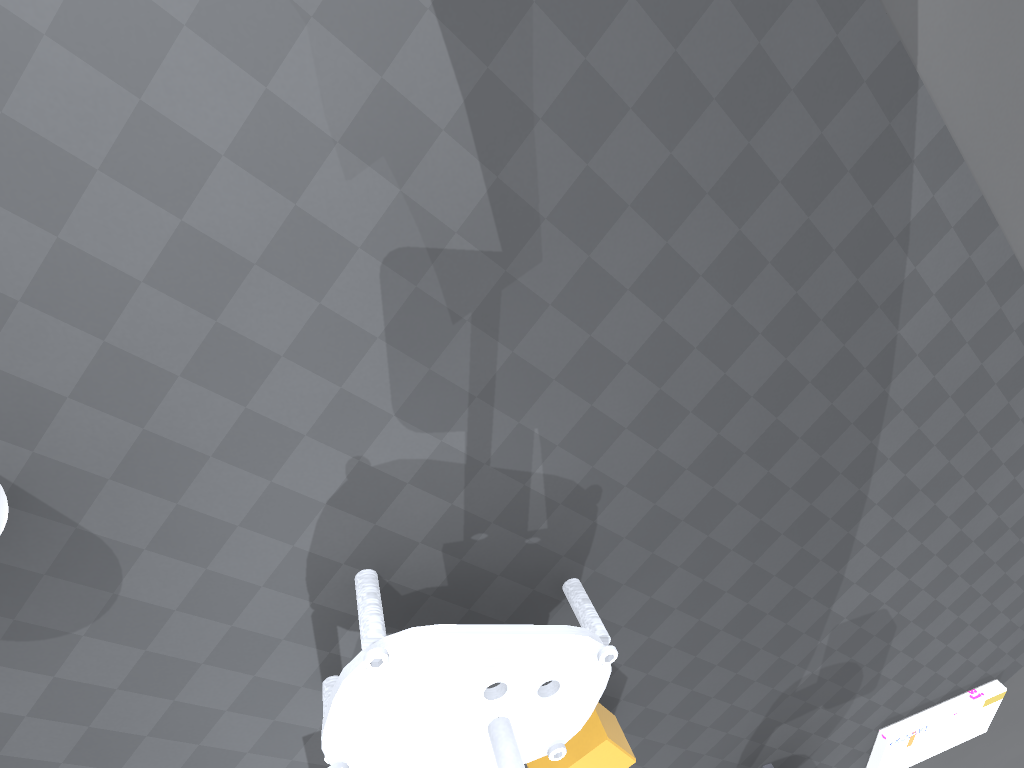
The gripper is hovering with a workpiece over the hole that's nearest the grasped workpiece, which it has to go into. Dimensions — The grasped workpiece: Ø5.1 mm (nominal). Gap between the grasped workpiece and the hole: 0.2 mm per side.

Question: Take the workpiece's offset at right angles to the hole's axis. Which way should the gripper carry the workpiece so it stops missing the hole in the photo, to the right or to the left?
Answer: It should carry it to the right.
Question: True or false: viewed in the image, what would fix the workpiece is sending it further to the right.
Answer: True
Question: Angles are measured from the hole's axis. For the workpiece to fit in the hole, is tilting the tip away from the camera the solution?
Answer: No
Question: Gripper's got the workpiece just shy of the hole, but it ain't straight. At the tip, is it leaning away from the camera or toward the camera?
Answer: Away
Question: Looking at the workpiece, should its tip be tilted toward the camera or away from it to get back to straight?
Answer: toward
